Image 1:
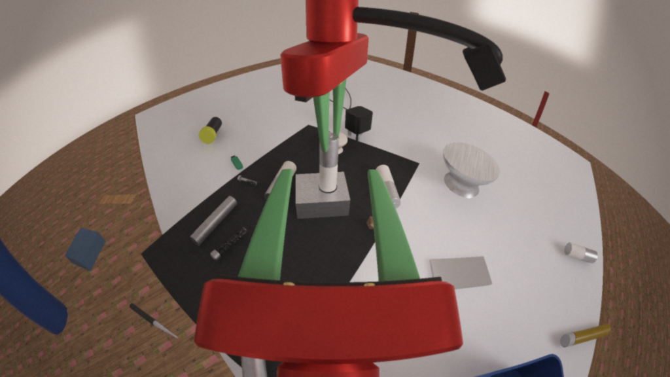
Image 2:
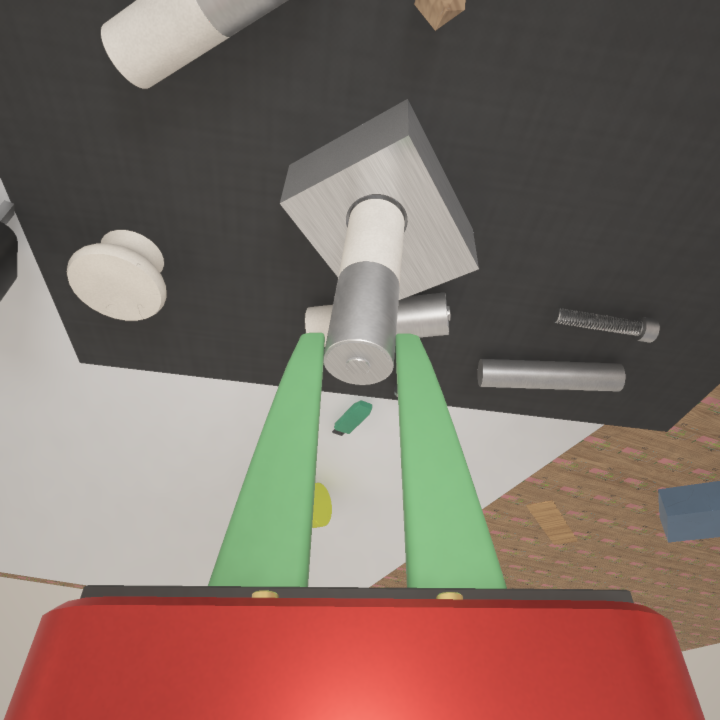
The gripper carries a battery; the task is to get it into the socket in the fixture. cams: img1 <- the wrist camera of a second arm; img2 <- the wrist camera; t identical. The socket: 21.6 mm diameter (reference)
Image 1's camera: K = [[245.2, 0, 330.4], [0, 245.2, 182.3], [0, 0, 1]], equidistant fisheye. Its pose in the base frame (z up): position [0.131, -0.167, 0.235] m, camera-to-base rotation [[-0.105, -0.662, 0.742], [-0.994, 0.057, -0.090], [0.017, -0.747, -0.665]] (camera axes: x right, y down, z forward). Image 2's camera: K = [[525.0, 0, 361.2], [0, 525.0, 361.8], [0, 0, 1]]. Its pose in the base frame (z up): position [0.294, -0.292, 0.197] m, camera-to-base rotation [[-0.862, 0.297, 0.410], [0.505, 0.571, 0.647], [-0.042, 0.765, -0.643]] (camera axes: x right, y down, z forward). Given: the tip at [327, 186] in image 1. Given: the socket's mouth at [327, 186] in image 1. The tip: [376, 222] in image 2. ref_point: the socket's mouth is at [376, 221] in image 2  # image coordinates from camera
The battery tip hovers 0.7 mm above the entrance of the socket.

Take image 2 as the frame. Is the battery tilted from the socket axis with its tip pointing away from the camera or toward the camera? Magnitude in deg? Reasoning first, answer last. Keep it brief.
Tip at [376, 222]
50 mm back along its center line: [364, 316]
If it were straight, that would be at [373, 315]
The difference has a component of 0.9 px away from the camera
At about 2.23 px/mm, that's 0.9 / 2.23 = 0.4 mm
Its tail end leans asin(0.4 / 50) = 0° that way
=> 0°
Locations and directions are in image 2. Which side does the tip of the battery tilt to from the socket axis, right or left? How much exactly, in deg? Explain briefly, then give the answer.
Tip at [376, 222]
50 mm back along its center line: [364, 316]
If it were straight, that would be at [373, 315]
The difference has a component of 8.5 px left
At about 3.13 px/mm, that's 8.5 / 3.13 = 2.7 mm
Its tail end leans asin(2.7 / 50) = 3° that way, so its tip points right
=> Right, 3°
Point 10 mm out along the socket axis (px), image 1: [327, 180]
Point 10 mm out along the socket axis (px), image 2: [376, 237]
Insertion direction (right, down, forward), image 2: [0.04, -0.77, 0.64]
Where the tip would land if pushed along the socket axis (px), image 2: [376, 221]
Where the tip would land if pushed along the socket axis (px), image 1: [327, 186]
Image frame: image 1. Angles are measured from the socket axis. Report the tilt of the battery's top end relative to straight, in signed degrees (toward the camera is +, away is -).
-3°
